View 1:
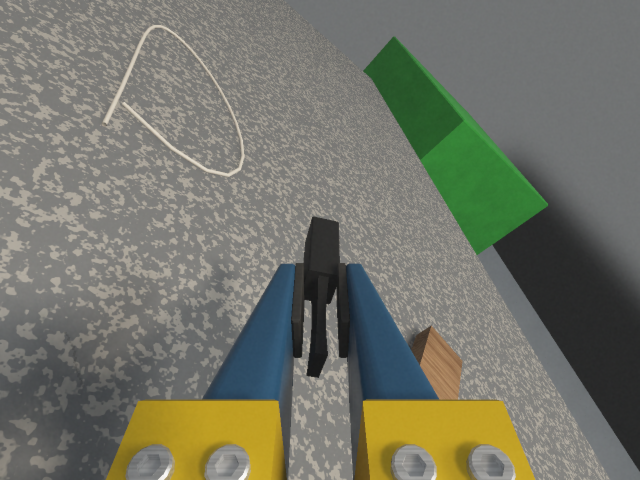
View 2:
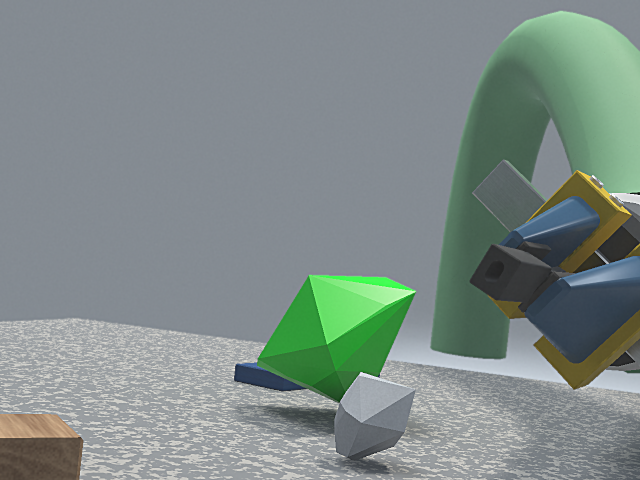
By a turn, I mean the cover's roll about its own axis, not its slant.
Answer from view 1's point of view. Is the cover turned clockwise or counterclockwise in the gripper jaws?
clockwise
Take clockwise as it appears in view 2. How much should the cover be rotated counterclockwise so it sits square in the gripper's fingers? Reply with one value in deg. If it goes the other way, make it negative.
-13.7
